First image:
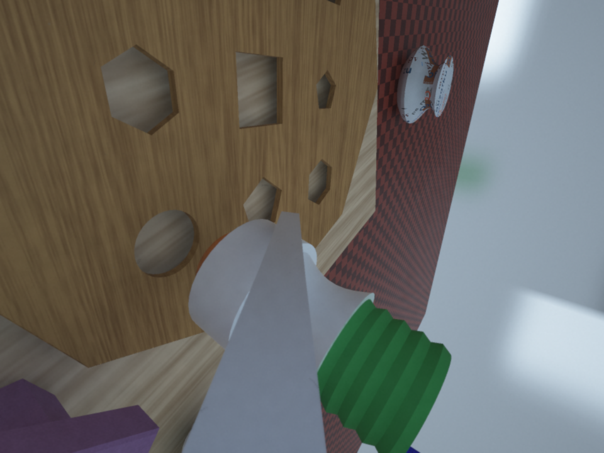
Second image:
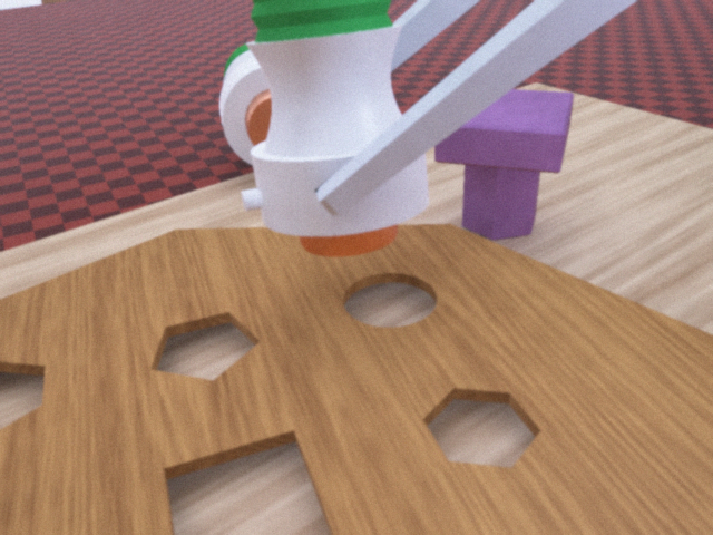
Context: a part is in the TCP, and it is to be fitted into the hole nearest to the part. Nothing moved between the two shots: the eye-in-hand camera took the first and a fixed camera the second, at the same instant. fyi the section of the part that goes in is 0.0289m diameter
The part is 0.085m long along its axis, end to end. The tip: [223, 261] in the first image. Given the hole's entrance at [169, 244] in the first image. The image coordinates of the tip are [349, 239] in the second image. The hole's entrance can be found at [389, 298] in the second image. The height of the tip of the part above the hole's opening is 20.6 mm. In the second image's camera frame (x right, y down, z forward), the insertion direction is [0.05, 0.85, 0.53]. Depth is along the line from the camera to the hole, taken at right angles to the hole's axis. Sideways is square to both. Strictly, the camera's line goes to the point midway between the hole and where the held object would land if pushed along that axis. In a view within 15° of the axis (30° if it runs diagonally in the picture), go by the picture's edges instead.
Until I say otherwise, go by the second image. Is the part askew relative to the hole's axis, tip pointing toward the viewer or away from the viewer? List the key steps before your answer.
If it were straight, the part would be seen about 60° from end-on
It's seen about 71° from end-on
Its tail end leans 71 - 60 = 11° away from the viewer, so its tip points toward the viewer
So: toward
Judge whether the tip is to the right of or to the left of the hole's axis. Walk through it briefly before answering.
Tip at [349, 239], hole at [389, 298]
Gap along the axis ≈ 20.6 mm
Pushed straight in, it lands at [353, 297]
Its miss has a component of 36.7 px to the left
Scale that way ≈ 3.22 px/mm
Offset = 36.7 / 3.22 = 11.4 mm
So: left
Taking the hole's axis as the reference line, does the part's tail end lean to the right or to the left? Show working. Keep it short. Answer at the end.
Tip at [349, 239]
50 mm back along its center line: [327, 64]
If it were straight, that would be at [338, 69]
The difference has a component of 12.1 px to the left
At about 3.83 px/mm, that's 12.1 / 3.83 = 3.2 mm
Its tail end leans asin(3.2 / 50) = 4° that way, so its tip points to the right
So: left
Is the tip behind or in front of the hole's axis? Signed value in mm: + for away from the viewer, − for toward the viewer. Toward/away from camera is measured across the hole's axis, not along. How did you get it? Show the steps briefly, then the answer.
The second image: tip at [349, 239], hole at [389, 298]
The first image: tip at [223, 261], hole at [169, 244]
Let g be the gap along the axis, d the offset away from the second image's camera, and s the offset to the right in the second image
s ≈ -11.4 mm
In the second image it looks 17.6 mm out along the axis: 0.82 g + 0.57 d + 0.02 s = 17.6
In the first image it looks -3.7 mm across the axis (down is positive): 0.89 d + 0.45 s = -3.7
Solving: g = 20.6 mm, d = 1.6 mm
So: +1.6
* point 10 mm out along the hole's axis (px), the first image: [184, 251]
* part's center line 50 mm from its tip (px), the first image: [323, 333]
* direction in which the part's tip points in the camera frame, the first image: [-0.79, -0.44, 0.43]
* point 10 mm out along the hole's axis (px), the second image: [389, 271]
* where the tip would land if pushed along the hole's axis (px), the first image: [192, 246]
